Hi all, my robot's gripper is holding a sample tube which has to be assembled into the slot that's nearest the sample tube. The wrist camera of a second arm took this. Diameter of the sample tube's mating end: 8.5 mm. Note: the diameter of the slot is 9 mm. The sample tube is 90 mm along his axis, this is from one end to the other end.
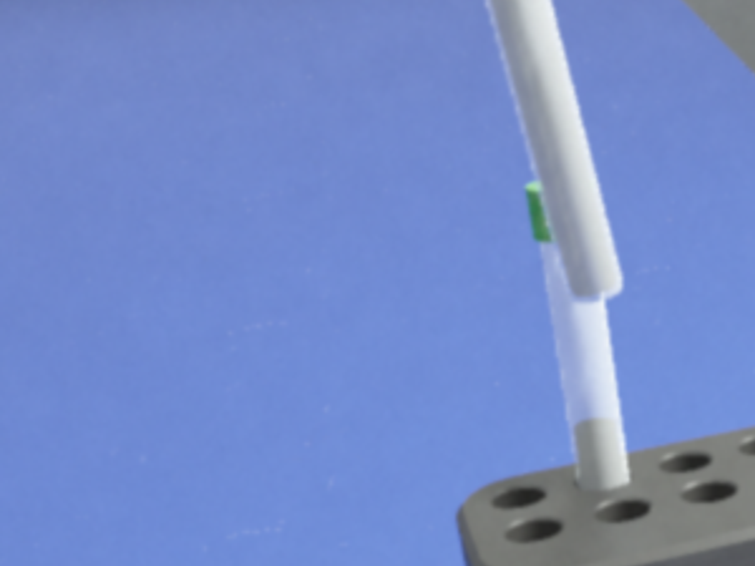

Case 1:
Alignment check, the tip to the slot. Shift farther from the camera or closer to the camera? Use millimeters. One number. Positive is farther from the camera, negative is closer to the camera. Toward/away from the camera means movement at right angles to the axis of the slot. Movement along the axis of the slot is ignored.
-1
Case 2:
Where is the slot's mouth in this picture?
(622, 509)
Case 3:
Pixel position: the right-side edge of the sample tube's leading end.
(620, 287)
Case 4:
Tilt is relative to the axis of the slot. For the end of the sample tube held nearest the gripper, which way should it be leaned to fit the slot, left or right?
right
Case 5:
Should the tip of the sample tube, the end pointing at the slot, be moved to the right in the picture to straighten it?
No
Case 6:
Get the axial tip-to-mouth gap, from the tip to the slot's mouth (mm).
35 mm
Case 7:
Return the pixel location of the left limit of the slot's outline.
(594, 513)
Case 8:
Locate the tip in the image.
(596, 293)
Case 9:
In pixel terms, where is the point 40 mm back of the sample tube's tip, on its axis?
(524, 24)
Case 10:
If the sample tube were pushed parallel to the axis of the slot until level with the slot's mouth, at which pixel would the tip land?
(626, 506)
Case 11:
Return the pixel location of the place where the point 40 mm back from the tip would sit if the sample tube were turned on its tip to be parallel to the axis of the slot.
(556, 18)
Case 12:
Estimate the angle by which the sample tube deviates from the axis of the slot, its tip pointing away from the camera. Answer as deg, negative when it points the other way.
3
